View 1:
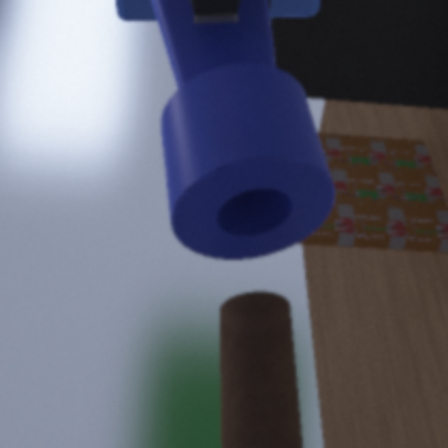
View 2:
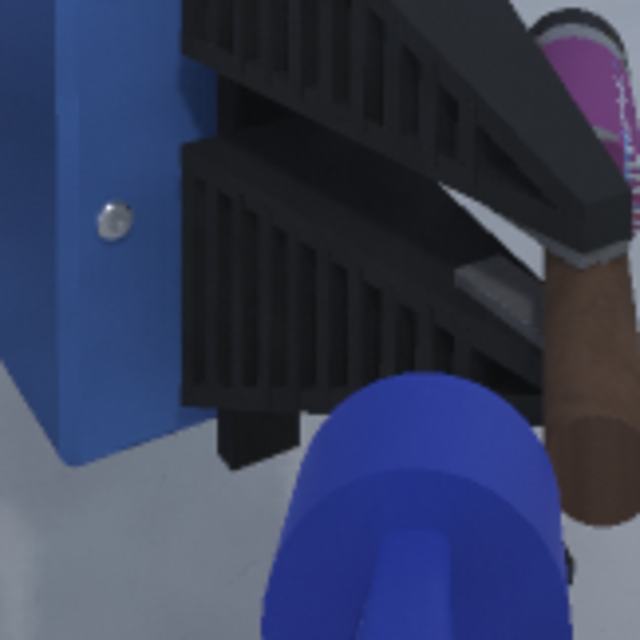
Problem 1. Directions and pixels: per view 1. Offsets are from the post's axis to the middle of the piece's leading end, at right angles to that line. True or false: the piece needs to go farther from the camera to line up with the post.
True
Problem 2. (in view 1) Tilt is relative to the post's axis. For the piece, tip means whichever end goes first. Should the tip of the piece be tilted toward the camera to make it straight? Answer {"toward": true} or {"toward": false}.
{"toward": false}
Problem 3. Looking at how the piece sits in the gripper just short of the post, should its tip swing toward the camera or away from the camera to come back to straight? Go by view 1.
Its tip should swing 2° away from the camera.
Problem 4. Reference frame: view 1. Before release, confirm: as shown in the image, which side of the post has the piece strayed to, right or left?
Right
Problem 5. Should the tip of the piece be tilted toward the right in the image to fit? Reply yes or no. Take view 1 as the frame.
no
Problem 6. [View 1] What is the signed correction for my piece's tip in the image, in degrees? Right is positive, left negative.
-7°
